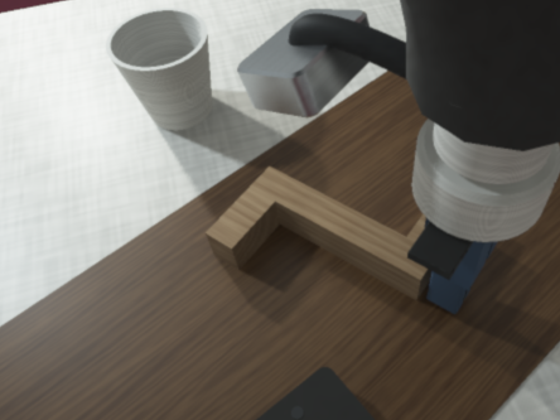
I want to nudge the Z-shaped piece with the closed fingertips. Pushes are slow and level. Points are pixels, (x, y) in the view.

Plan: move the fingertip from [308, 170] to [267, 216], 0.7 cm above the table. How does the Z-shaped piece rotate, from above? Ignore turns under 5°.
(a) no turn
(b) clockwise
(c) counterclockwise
c
